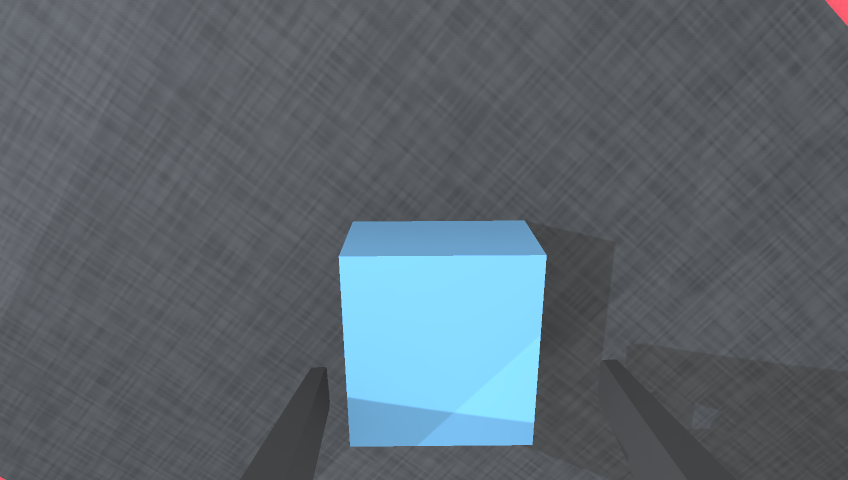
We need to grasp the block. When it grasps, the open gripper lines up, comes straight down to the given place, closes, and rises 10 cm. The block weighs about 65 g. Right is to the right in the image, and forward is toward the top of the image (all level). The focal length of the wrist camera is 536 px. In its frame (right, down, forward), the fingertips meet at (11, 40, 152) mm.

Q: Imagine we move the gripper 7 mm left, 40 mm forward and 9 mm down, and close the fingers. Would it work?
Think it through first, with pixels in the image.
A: Open fingertips: (299, 242) and (579, 235)
Their height above the table: 5 mm
Way in: clear.
The fingers overlap it by 23 mm from their tips.
Width at the pads: 48 mm
Once gripped, the pads press on it head-on.
Weight: about 65 g
Center of mass: (440, 330), 24 mm horizontally from the middle of where it's gripped
The pads can hold that.
Answer: Yes
